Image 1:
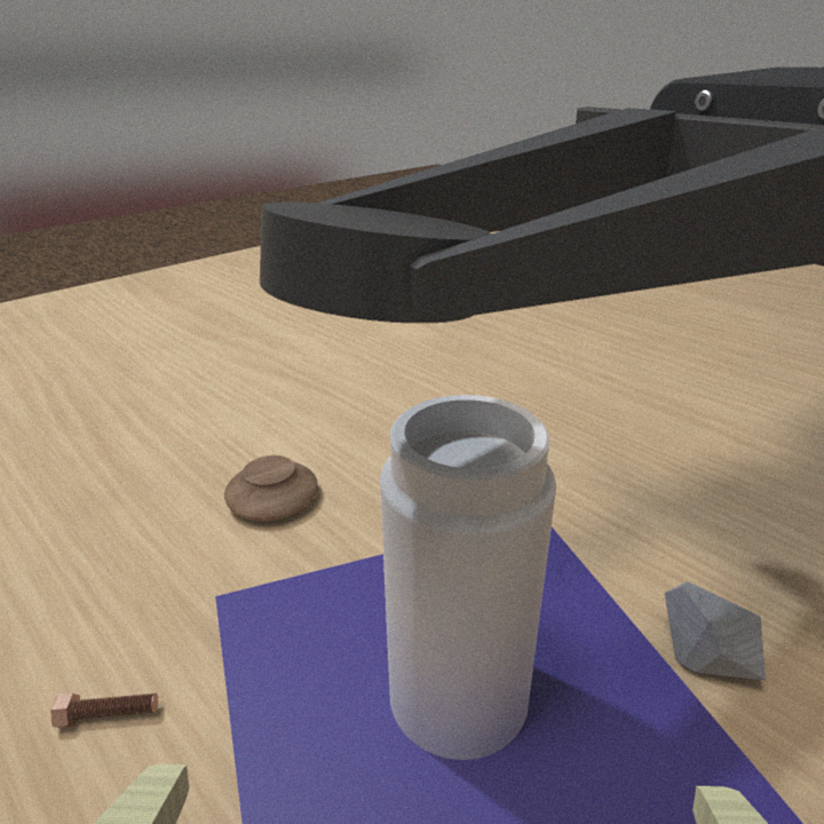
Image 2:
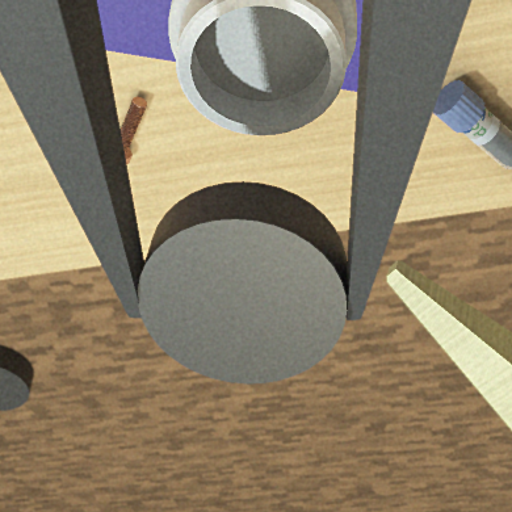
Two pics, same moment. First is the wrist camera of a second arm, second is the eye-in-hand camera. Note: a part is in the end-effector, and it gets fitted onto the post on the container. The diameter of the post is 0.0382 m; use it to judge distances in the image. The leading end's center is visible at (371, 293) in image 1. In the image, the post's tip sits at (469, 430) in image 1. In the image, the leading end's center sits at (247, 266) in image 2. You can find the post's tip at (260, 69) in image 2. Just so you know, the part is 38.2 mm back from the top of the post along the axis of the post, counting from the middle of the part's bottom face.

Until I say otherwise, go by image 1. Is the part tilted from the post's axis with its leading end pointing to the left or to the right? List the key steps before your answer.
Leading end at (371, 293)
10 mm back along its center line: (377, 241)
If it were straight, that would be at (369, 242)
The difference has a component of 7.1 px to the right
At about 5.28 px/mm, that's 7.1 / 5.28 = 1.3 mm
Its rear end leans asin(1.3 / 10) = 7° that way, so its leading end points to the left
So: left

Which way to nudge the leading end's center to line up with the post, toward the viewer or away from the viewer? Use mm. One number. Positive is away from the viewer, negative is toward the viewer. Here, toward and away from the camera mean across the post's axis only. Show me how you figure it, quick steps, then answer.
Image 1: leading end at (371, 293), post at (469, 430)
Image 2: leading end at (247, 266), post at (260, 69)
Let g be the gap along the axis, d the offset away from image 1's camera, and s the offset to the right in image 1
s ≈ -21.0 mm
In image 1 it looks 26.1 mm out along the axis: 0.85 g + 0.52 d + 0.04 s = 26.1
In image 2 it looks -0.2 mm across the axis (right is positive): -0.88 d + 0.47 s = -0.2
Solving: g = 38.4 mm, d = -11.0 mm
So: +11.0

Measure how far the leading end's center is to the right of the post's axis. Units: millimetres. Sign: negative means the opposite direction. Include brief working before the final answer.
Leading end at (371, 293), post at (469, 430)
Gap along the axis ≈ 38.2 mm
Pushed straight on, it lands at (379, 456)
Its miss has a component of 89.9 px to the left
Scale that way ≈ 4.27 px/mm
Offset = 89.9 / 4.27 = 21.1 mm
So: -21.1

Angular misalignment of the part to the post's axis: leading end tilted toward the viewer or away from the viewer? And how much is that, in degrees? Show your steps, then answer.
Leading end at (371, 293)
10 mm back along its center line: (377, 241)
If it were straight, that would be at (369, 242)
The difference has a component of 2.0 px away from the viewer
At about 1.45 px/mm, that's 2.0 / 1.45 = 1.4 mm
Its rear end leans asin(1.4 / 10) = 8° that way, so its leading end points toward the viewer
So: toward, 8°
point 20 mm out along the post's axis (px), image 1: (472, 355)
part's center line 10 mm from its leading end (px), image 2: (243, 295)
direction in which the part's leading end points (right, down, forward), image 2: [0.10, -0.64, 0.76]
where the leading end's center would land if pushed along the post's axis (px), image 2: (254, 152)
